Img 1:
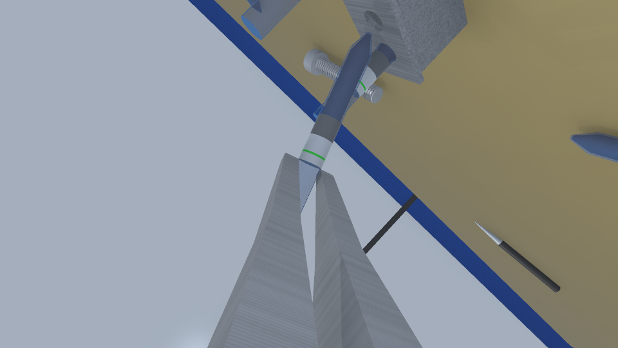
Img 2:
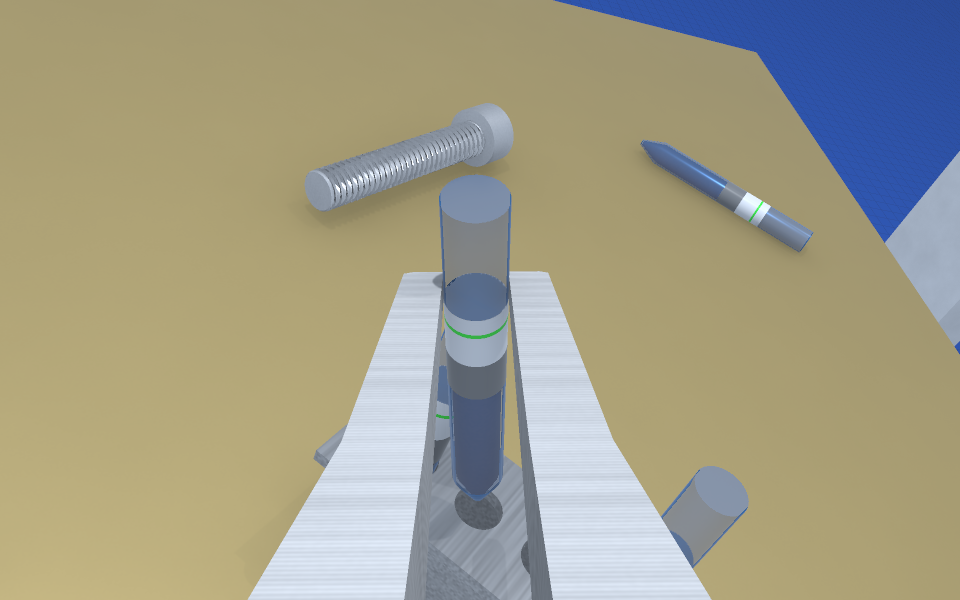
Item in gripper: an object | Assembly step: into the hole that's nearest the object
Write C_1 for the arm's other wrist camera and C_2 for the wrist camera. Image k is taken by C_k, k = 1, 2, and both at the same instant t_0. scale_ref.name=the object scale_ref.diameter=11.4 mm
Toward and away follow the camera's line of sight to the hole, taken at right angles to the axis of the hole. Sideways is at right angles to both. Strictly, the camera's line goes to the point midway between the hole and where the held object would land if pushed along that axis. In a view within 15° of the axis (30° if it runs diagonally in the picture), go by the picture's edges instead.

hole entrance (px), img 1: (373, 21)
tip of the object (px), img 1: (368, 33)
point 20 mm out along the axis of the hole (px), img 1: (345, 50)
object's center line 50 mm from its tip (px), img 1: (326, 127)
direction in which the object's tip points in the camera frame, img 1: [0.41, -0.91, 0.08]
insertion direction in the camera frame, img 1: [0.69, -0.72, 0.05]
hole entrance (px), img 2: (478, 507)
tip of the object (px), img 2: (477, 495)
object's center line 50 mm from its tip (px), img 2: (476, 362)
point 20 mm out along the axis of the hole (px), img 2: (506, 458)
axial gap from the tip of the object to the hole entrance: 0.67 cm
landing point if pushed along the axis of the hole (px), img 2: (468, 511)
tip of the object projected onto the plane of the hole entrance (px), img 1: (378, 24)
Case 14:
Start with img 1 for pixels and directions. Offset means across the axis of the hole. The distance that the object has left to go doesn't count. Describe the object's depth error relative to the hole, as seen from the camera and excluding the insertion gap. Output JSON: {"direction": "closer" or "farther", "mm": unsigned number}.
{"direction": "closer", "mm": 1.6}
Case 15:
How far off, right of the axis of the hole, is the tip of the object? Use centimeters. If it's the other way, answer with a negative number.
0.25
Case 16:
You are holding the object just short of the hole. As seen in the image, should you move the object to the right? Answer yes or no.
No
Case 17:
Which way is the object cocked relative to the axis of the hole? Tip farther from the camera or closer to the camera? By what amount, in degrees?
farther, 5.1 degrees
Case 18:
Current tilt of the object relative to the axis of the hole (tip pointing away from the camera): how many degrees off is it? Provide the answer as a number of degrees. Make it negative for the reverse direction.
5.1
